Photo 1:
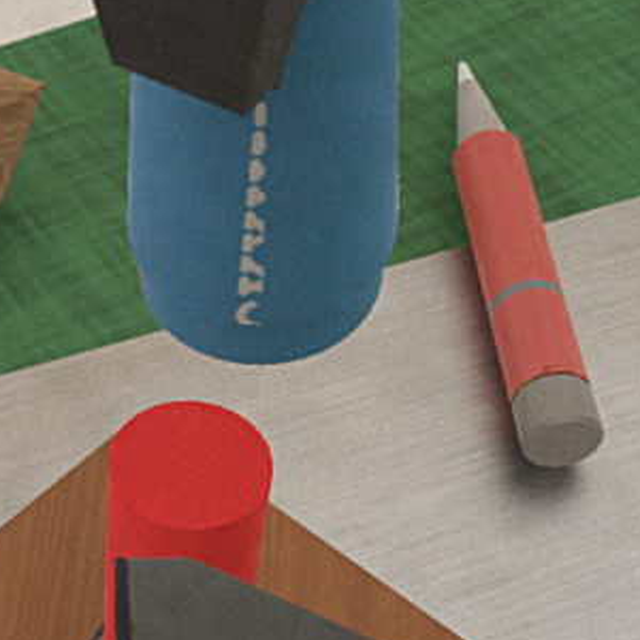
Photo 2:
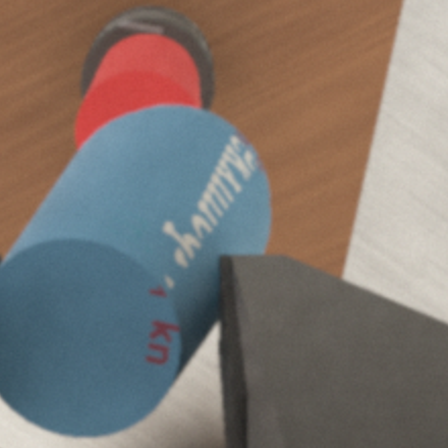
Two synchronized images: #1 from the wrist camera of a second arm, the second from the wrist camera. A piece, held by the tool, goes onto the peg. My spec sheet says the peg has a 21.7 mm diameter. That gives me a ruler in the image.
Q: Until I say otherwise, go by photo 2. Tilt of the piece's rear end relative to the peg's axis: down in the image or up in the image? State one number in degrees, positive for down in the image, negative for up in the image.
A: -1
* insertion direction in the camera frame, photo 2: [0.00, -0.23, 0.97]
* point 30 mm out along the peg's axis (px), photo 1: (206, 299)
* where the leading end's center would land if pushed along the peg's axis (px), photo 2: (175, 153)
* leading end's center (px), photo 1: (260, 268)
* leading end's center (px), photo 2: (174, 198)
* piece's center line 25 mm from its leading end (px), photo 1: (263, 109)
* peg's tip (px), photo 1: (190, 462)
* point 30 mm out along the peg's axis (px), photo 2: (131, 173)
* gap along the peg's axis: 31.7 mm
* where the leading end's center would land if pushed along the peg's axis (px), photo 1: (237, 442)
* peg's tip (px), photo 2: (139, 133)
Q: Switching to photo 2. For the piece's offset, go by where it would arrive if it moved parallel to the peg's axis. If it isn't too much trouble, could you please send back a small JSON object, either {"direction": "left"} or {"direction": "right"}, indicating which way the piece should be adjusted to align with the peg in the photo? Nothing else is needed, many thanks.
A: {"direction": "left"}
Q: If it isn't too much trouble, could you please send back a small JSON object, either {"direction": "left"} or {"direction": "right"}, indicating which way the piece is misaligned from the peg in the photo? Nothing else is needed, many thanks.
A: {"direction": "right"}
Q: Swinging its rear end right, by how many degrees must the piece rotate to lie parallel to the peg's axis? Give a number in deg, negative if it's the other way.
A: 9
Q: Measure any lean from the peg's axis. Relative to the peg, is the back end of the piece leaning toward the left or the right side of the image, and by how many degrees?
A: Toward the left side, 9 degrees
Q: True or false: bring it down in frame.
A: False
